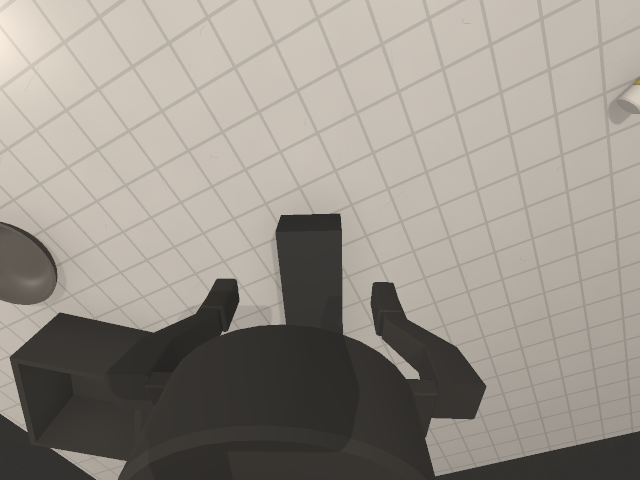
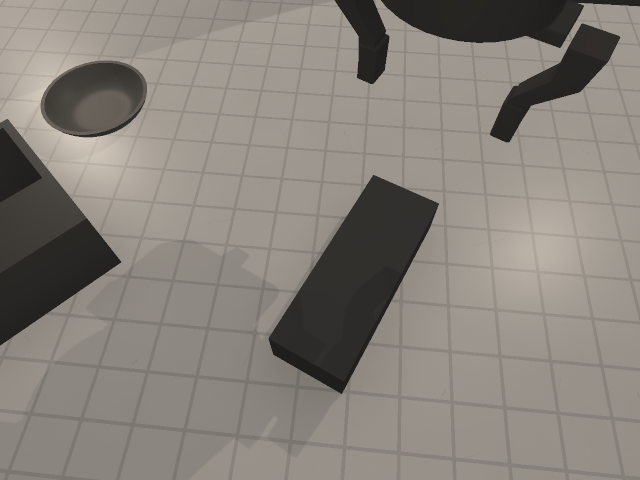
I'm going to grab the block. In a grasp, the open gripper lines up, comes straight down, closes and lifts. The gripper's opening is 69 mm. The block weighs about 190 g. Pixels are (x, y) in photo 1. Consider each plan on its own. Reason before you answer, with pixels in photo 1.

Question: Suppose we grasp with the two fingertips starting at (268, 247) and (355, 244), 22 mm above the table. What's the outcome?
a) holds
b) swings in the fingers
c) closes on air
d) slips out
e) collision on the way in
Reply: Way in: clear.
The fingers overlap it by 10 mm from their tips.
Width at the pads: 49 mm
Once gripped, the pads press on it head-on.
Weight: about 190 g
Center of mass: (313, 292), 50 mm horizontally from the middle of where it's gripped
The pads can hold that.
Answer: a

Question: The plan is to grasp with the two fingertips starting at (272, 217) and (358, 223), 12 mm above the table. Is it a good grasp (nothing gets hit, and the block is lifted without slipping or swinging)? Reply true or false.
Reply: Way in: clear.
The fingers overlap it by 20 mm from their tips.
Width at the pads: 49 mm
Once gripped, the pads press on it head-on.
Weight: about 190 g
Center of mass: (313, 292), 67 mm horizontally from the middle of where it's gripped
The pads can hold that.
Answer: true

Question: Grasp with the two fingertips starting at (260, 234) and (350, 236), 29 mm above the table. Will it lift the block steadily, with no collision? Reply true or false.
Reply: Way in: clear.
The fingers overlap it by 4 mm from their tips.
Width at the pads: 49 mm
Once gripped, the pads press on it head-on.
Weight: about 190 g
Center of mass: (313, 292), 64 mm horizontally from the middle of where it's gripped
The pads can hold that.
Answer: true

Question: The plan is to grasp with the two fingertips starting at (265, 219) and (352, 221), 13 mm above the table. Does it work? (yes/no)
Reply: Way in: clear.
The fingers overlap it by 19 mm from their tips.
Width at the pads: 49 mm
Once gripped, the pads press on it head-on.
Weight: about 190 g
Center of mass: (313, 292), 67 mm horizontally from the middle of where it's gripped
The pads can hold that.
Answer: yes

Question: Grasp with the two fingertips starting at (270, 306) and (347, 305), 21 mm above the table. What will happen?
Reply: Way in: clear.
The fingers overlap it by 11 mm from their tips.
Width at the pads: 49 mm
Once gripped, the pads press on it head-on.
Weight: about 190 g
Center of mass: (313, 292), 11 mm horizontally from the middle of where it's gripped
The pads can hold that.
Answer: It's held firmly, and lifts cleanly.

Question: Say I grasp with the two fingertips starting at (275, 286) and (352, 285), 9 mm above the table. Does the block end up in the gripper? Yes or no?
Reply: Way in: clear.
The fingers overlap it by 23 mm from their tips.
Width at the pads: 49 mm
Once gripped, the pads press on it head-on.
Weight: about 190 g
Center of mass: (313, 292), 2 mm horizontally from the middle of where it's gripped
The pads can hold that.
Answer: Yes
